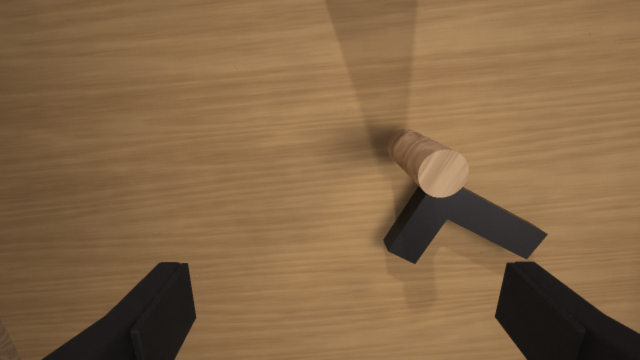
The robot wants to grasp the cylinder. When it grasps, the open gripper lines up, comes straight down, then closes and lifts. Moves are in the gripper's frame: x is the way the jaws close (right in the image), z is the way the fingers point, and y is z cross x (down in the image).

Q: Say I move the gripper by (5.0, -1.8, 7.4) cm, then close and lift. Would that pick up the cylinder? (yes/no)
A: yes
